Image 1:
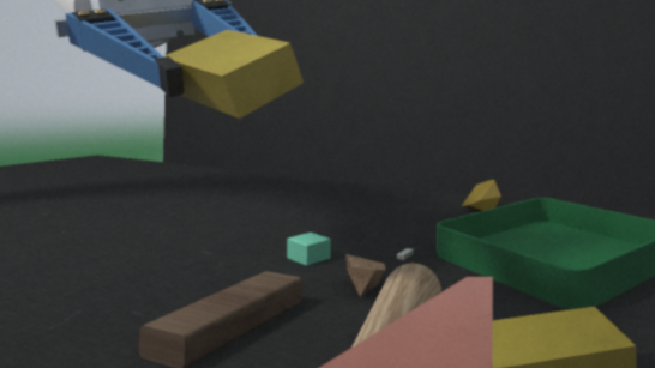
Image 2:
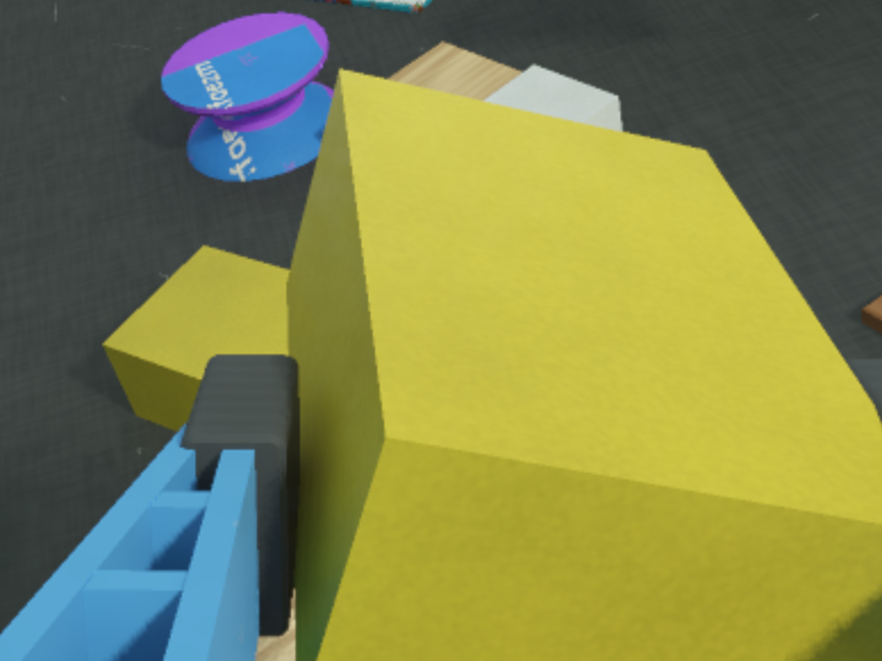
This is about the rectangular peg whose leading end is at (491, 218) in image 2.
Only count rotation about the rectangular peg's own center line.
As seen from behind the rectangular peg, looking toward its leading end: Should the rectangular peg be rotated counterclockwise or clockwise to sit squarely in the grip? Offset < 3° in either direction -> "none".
counterclockwise
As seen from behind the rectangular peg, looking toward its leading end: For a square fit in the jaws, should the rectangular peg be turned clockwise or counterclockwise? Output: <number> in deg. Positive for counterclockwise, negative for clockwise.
14
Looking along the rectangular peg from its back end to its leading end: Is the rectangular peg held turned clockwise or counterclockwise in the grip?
clockwise
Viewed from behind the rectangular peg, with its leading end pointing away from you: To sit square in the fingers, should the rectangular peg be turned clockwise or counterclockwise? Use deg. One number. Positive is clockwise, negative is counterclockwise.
-14
